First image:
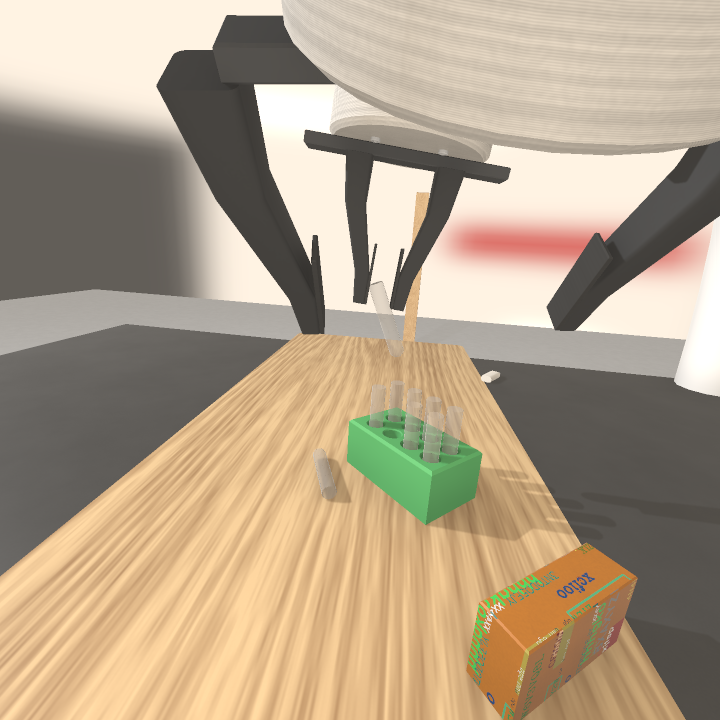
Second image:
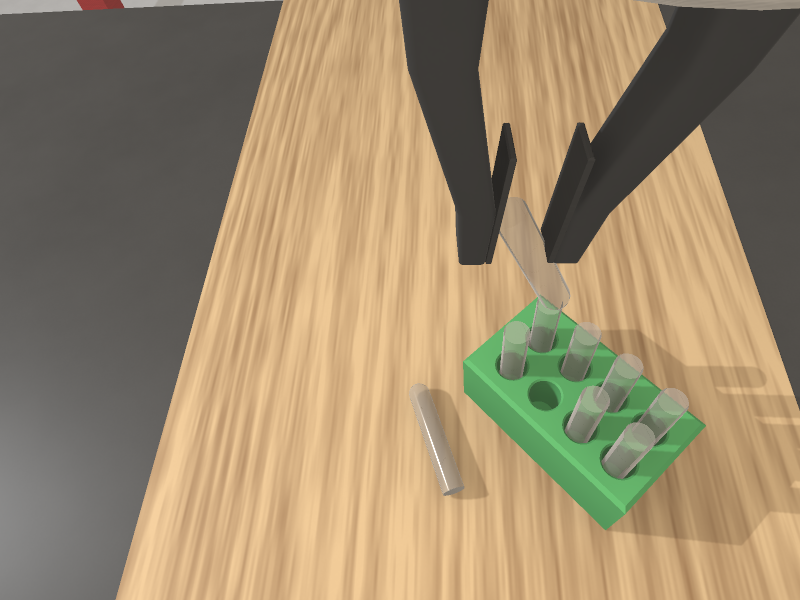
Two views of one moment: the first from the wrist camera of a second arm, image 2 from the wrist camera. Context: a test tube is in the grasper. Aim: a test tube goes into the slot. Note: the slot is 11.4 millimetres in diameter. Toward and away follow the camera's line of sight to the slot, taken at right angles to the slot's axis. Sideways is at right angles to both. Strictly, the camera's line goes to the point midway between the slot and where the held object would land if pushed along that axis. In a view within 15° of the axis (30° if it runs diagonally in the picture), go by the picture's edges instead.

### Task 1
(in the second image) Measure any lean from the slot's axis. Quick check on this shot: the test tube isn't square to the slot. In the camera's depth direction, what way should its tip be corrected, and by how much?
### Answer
Toward the camera, 10°
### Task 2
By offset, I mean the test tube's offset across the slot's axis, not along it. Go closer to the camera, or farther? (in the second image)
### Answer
Closer.
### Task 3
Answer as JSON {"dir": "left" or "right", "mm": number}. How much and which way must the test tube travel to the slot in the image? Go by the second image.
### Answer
{"dir": "right", "mm": 3.9}
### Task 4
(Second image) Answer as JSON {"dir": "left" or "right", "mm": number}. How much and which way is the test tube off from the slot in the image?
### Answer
{"dir": "left", "mm": 3.9}
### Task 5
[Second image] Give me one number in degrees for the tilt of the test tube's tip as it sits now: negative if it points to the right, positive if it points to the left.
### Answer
-20°
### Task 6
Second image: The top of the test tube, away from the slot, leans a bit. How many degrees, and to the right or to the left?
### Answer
20° to the left
